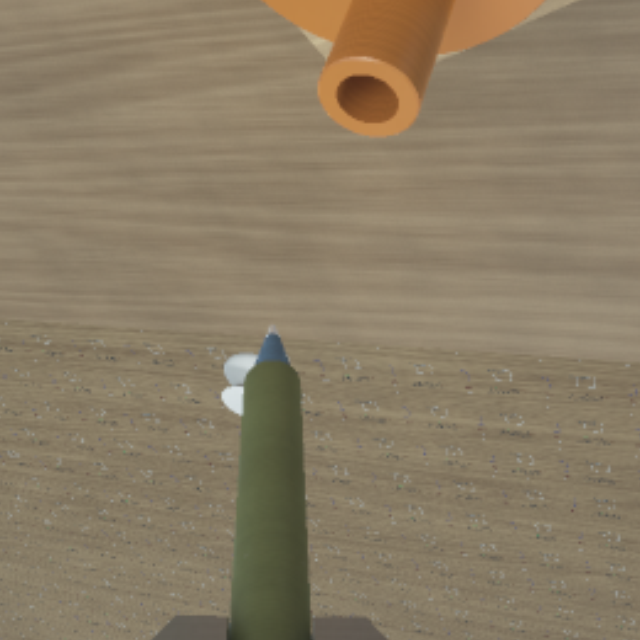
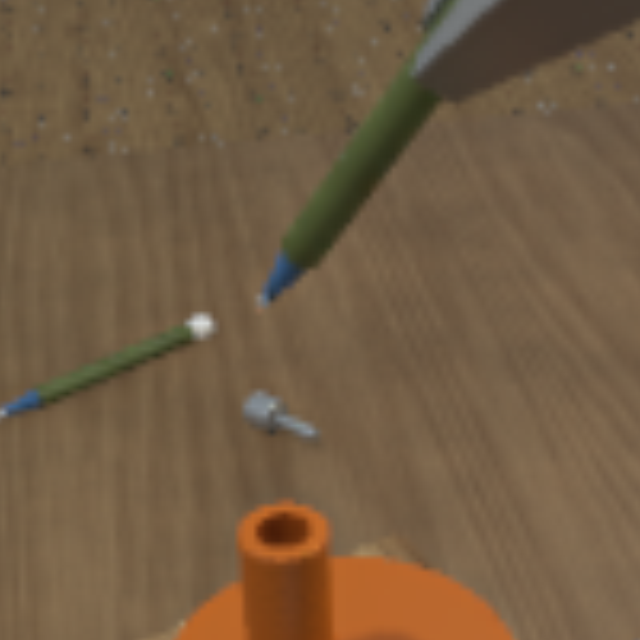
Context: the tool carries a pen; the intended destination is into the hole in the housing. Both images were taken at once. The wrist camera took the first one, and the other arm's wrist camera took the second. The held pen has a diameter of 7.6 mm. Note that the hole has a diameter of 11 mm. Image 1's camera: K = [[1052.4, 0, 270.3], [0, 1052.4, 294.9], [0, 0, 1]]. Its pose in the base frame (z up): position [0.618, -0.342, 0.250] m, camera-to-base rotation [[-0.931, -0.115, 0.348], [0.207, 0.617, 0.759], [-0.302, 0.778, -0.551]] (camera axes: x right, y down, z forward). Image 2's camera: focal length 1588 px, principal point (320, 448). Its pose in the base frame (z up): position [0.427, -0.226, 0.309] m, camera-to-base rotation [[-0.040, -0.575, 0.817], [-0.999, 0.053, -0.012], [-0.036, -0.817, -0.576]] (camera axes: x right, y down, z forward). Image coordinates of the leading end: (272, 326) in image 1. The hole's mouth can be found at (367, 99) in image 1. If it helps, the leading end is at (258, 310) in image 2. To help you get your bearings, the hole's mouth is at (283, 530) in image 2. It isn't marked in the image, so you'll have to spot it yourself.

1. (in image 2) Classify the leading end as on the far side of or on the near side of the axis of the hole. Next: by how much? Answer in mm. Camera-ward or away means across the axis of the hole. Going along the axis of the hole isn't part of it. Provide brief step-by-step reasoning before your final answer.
Image 2: leading end at (258, 310), hole at (283, 530)
Image 1: leading end at (272, 326), hole at (367, 99)
Let g be the gap along the axis, d the offset away from image 2's camera, and s the offset to the right in image 2
s ≈ -2.0 mm
In image 2 it looks 39.1 mm out along the axis: 0.79 g + 0.62 d = 39.1
In image 1 it looks -1.4 mm across the axis (right is positive): -0.91 d - 0.41 s = -1.4
Solving: g = 47.6 mm, d = 2.4 mm
=> Far side, 2.4 mm

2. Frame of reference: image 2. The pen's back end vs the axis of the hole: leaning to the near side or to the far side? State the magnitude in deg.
Near side, 24°

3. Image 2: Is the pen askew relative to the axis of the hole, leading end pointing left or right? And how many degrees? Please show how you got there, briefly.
Leading end at (258, 310)
50 mm back along its center line: (388, 130)
If it were straight, that would be at (239, 37)
The difference has a component of 140.2 px right
At about 6.41 px/mm, that's 140.2 / 6.41 = 21.9 mm
Its back end leans asin(21.9 / 50) = 26° that way, so its leading end points left
=> Left, 26°
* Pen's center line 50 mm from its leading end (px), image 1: (271, 532)
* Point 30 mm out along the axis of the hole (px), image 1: (318, 230)
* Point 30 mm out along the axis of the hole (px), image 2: (275, 400)
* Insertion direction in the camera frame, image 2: [0.04, 0.82, 0.58]
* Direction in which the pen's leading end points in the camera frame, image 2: [-0.43, 0.49, 0.76]
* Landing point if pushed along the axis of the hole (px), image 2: (272, 523)
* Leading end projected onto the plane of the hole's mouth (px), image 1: (355, 107)
